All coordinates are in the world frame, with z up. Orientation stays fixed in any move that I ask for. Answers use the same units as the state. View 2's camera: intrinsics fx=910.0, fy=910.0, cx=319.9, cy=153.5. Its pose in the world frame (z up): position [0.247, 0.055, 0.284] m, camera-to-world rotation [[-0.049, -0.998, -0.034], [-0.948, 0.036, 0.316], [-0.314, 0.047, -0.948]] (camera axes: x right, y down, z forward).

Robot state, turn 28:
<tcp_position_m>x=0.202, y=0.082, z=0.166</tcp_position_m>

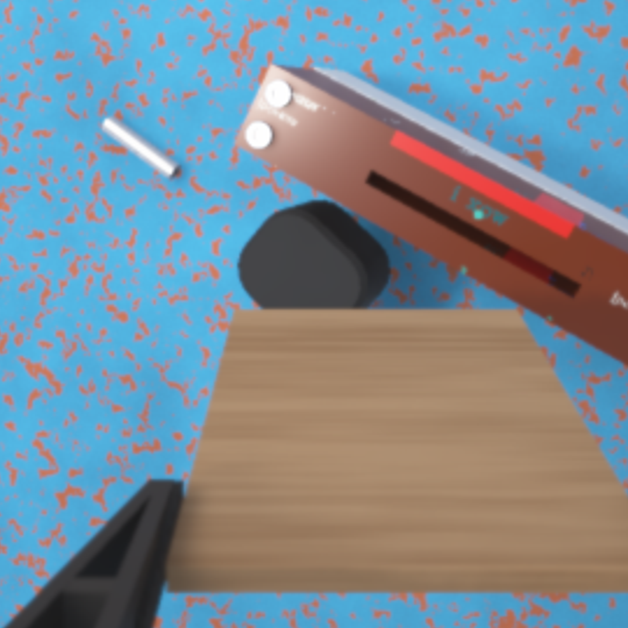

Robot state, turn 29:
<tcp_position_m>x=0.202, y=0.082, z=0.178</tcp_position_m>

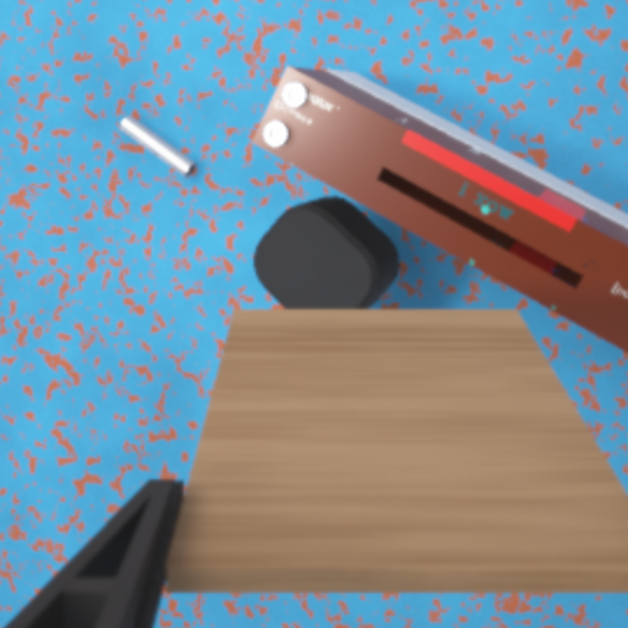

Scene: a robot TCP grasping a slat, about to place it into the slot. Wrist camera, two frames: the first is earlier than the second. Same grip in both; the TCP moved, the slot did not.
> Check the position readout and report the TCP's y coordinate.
0.082

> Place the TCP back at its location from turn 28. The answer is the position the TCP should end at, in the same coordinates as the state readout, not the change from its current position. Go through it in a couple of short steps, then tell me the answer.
Now at x=0.202, y=0.082, z=0.178
Move by x=0.000, y=0.000, z=-0.012
x: 0.202 + 0.000 = 0.202
y: 0.082 + 0.000 = 0.082
z: 0.178 - 0.012 = 0.166
=> x=0.202, y=0.082, z=0.166

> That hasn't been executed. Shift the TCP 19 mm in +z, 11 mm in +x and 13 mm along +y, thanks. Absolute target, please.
x=0.213, y=0.095, z=0.197
